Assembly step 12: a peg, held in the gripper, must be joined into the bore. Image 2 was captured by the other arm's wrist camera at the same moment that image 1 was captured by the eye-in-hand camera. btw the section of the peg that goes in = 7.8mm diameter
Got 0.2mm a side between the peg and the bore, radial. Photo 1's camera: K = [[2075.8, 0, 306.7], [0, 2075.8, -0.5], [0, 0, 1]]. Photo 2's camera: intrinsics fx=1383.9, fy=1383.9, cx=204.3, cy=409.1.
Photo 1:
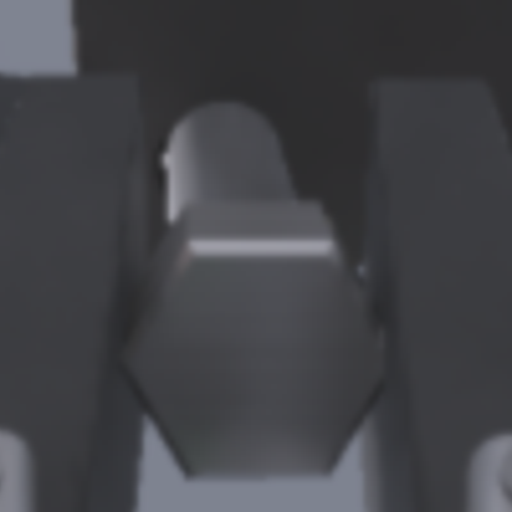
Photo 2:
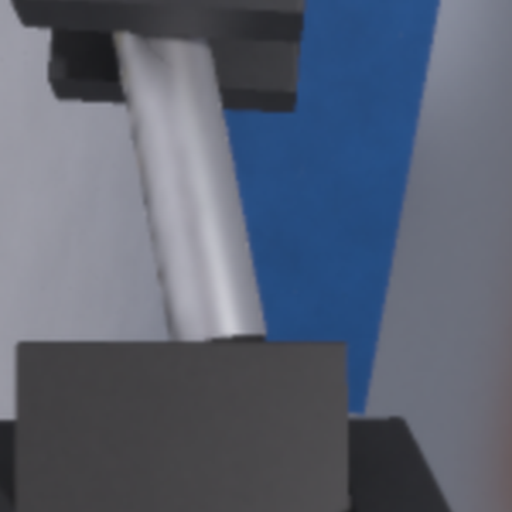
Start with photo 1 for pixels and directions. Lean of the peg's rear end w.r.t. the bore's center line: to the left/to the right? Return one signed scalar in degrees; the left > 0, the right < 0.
-3
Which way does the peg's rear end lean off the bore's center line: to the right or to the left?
right
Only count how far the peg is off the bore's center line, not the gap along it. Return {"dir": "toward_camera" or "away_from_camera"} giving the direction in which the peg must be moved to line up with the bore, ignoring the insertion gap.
{"dir": "away_from_camera"}
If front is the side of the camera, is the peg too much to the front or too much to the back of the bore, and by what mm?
Too much to the front, 1.1 mm.
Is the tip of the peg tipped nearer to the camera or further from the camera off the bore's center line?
further
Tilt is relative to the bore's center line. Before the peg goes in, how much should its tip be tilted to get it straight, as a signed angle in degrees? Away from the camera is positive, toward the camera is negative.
-10°
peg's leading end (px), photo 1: [223, 157]
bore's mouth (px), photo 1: [213, 166]
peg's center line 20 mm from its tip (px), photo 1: [236, 229]
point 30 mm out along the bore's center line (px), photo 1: [200, 374]
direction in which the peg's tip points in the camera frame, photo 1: [-0.08, -0.14, 0.99]
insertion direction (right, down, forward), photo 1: [-0.02, -0.31, 0.95]
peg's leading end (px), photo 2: [219, 346]
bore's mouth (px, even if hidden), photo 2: [232, 356]
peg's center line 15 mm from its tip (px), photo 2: [186, 171]
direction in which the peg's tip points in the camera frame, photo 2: [0.18, 0.97, -0.14]
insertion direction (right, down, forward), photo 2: [0.01, 1.00, -0.08]
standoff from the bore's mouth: 0.0009 m
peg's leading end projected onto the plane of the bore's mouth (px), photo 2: [219, 357]
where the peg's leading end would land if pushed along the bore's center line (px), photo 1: [224, 152]
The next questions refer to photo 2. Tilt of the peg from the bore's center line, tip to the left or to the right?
right
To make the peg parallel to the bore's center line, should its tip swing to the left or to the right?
left
